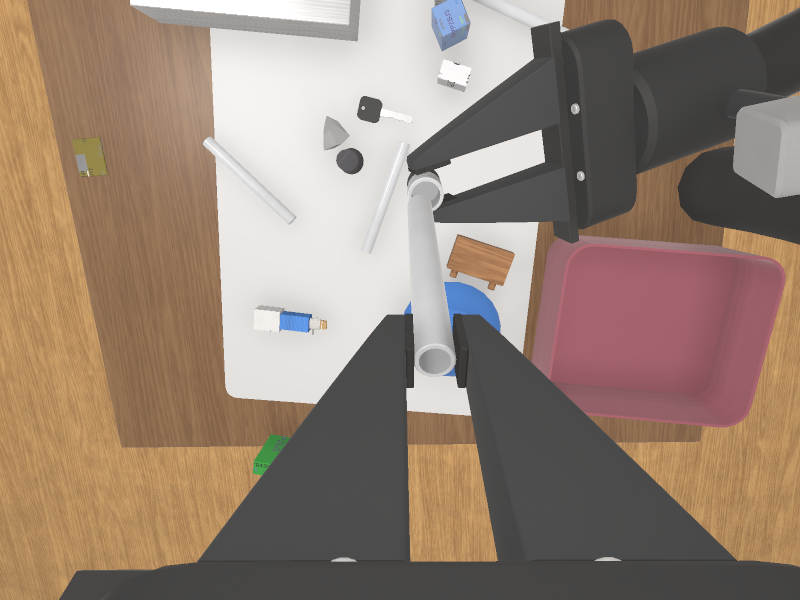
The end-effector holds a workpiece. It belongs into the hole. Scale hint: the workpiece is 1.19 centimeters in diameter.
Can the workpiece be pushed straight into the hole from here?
No. Swing the workpiece's back end 3.9 deg closer to the camera, pivoting on its tip. Move the workpiece 4 mm right and 5 mm closer to the camera. Then slide it straight in.
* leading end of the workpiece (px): (419, 206)
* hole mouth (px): (425, 195)
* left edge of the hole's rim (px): (411, 198)
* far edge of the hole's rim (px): (427, 209)
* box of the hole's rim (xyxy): [411, 181, 440, 209]
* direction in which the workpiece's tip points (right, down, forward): [0.00, -0.53, 0.85]
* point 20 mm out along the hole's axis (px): (428, 208)
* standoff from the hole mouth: 1 mm
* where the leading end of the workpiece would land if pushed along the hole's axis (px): (419, 205)
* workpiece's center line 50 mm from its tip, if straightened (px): (424, 243)
